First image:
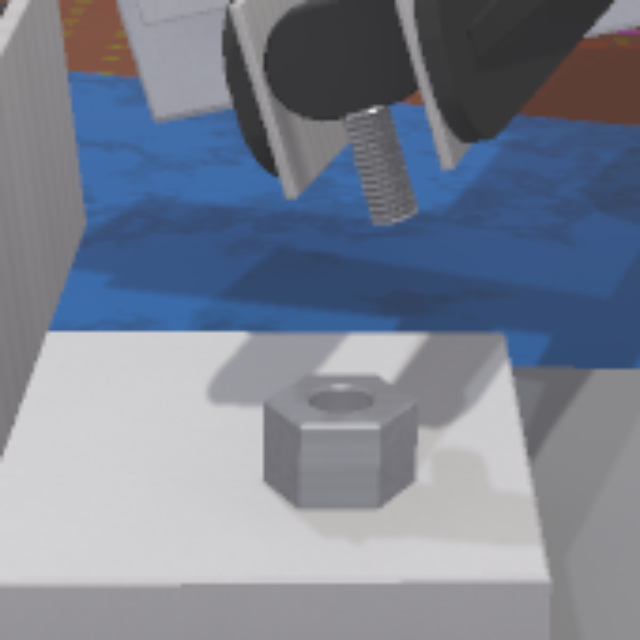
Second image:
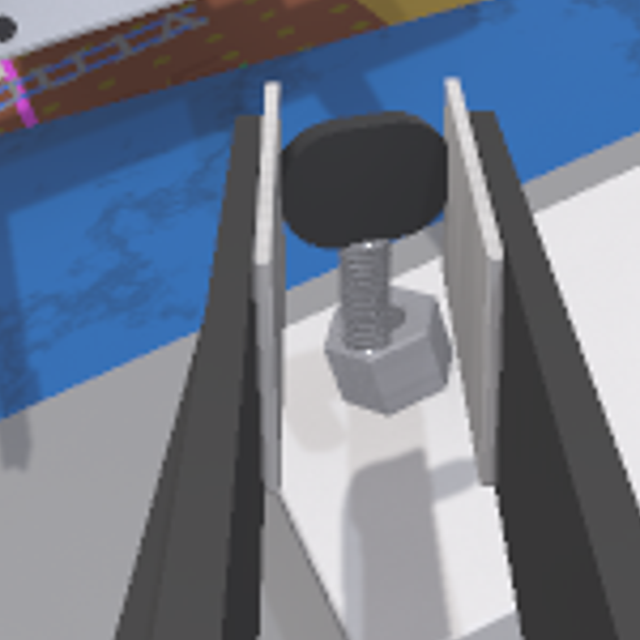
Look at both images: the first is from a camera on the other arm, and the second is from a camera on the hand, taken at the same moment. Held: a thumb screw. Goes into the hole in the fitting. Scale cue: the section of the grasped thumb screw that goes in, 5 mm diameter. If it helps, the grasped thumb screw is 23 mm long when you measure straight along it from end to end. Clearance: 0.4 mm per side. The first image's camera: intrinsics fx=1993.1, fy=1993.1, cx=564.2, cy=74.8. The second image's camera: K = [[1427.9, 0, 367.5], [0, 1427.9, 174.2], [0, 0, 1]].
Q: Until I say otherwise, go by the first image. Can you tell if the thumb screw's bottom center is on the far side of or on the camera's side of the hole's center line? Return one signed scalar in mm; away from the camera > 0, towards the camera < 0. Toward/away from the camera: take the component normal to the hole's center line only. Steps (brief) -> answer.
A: The first image: bottom at (395, 215), hole at (341, 398)
The second image: bottom at (365, 341), hole at (378, 319)
Let g be the gap along the axis, d the offset away from the first image's camera, and s the offset to the right in the first image
s ≈ 4.8 mm
In the first image it looks 17.7 mm out along the axis: 0.92 g + 0.38 d - 0.01 s = 17.7
In the second image it looks -1.5 mm out along the axis: 0.83 g - 0.55 d - 0.08 s = -1.5
Solving: g = 11.4 mm, d = 19.2 mm
=> 19.2

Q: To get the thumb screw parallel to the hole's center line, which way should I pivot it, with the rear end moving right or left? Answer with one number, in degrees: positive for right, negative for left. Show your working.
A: Bottom at (395, 215)
20 mm back along its center line: (340, 23)
If it were straight, that would be at (399, 16)
The difference has a component of 59.3 px left
At about 10.44 px/mm, that's 59.3 / 10.44 = 5.7 mm
Its rear end leans asin(5.7 / 20) = 17° that way, so its bottom points right
=> 17

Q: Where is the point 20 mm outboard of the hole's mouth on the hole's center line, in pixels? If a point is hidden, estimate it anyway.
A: (344, 185)

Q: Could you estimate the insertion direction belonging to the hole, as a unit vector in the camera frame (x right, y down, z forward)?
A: [-0.04, 0.97, 0.23]

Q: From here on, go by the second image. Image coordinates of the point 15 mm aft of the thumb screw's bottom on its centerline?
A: (364, 198)

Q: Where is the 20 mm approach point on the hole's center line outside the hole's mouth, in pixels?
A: (325, 167)

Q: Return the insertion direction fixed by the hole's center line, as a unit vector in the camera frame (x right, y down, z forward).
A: [0.28, 0.83, 0.48]

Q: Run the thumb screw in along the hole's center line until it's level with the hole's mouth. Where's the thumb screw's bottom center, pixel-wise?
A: (398, 430)

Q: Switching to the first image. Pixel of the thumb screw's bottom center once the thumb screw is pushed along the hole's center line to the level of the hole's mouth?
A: (393, 324)
